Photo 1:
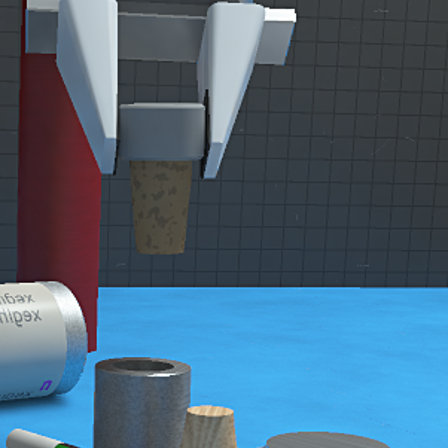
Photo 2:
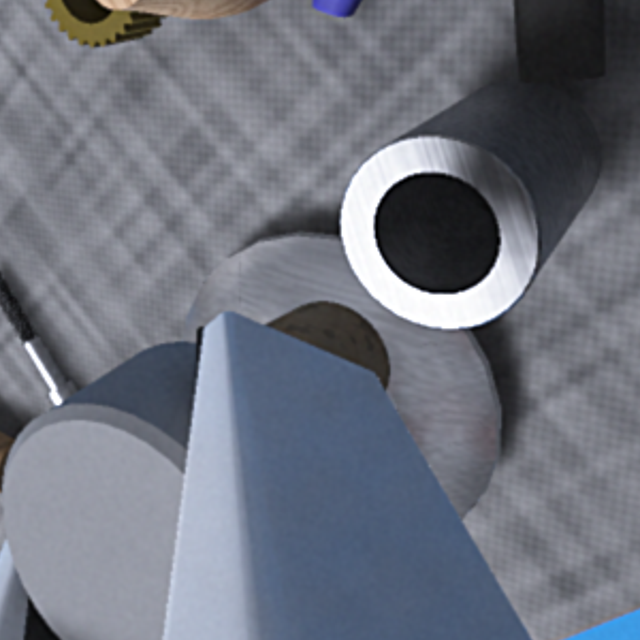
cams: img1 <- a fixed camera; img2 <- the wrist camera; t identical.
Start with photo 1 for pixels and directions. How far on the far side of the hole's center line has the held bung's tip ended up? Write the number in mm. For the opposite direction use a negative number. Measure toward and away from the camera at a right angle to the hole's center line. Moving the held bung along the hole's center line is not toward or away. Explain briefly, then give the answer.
Photo 1: tip at [160, 251], hole at [143, 365]
Photo 2: tip at [331, 359], hole at [434, 234]
Let g be the gap along the axis, d the offset away from photo 1's camera, and s the offset to the right in photo 1
s ≈ 4.2 mm
In photo 1 it looks 36.5 mm out along the axis: 0.98 g + 0.18 d = 36.5
In photo 2 it looks 2.5 mm across the axis (down is positive): 0.99 d - 0.17 s = 2.5
Solving: g = 36.6 mm, d = 3.2 mm
Answer: 3.2
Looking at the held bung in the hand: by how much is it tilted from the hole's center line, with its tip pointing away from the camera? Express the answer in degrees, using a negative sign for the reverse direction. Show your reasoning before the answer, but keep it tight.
If it were straight, the held bung would be seen about 84° from end-on
It's seen about 83° from end-on
Its rear end leans 84 - 83 = 1° closer to the camera, so its tip points farther from the camera
Answer: 1
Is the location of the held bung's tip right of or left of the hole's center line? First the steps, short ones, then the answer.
Tip at [160, 251], hole at [143, 365]
Gap along the axis ≈ 36.5 mm
Pushed straight in, it lands at [156, 364]
Its miss has a component of 13.0 px right
Scale that way ≈ 3.08 px/mm
Offset = 13.0 / 3.08 = 4.2 mm
Answer: right
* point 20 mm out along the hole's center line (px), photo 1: [145, 304]
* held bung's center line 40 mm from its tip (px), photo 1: [161, 122]
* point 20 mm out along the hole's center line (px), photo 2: [388, 277]
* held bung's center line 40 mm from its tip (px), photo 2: [150, 526]
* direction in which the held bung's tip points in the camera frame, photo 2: [0.53, -0.23, 0.82]
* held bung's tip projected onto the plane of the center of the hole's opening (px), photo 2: [425, 265]
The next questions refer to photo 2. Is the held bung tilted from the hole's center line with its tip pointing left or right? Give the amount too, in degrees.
0 degrees
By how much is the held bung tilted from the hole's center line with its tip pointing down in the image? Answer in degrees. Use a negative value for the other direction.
2
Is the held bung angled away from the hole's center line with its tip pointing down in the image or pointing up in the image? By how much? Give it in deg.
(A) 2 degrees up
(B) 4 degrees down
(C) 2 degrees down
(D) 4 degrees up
C
